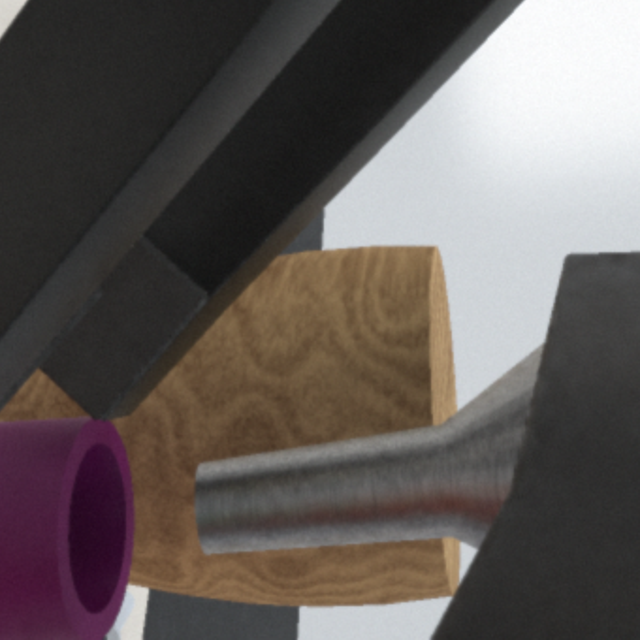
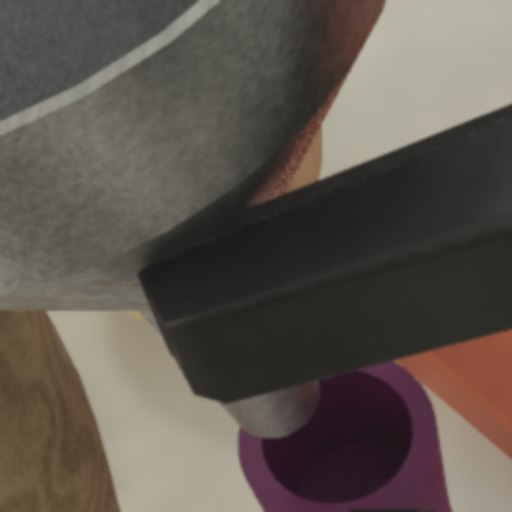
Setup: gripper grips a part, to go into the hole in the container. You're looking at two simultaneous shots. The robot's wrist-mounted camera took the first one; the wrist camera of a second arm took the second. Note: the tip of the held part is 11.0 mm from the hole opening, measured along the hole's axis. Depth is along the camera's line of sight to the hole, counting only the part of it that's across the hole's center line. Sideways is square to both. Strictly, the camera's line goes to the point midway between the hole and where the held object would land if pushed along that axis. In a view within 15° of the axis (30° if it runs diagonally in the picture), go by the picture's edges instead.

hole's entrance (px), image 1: (99, 526)
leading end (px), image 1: (204, 508)
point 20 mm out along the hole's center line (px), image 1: (267, 517)
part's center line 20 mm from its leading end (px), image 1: (367, 489)
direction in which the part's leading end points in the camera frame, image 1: [-0.99, 0.10, -0.04]
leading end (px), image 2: (275, 396)
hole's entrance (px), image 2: (337, 434)
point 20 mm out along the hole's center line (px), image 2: (307, 349)
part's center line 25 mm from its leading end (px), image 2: (199, 276)
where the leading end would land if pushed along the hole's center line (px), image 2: (293, 440)
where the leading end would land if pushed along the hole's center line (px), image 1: (114, 513)
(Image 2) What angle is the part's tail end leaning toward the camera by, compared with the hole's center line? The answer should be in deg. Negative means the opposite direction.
1.0
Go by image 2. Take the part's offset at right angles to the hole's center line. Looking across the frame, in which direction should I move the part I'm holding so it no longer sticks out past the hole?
To the right.
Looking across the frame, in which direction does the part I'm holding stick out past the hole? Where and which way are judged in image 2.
To the left.
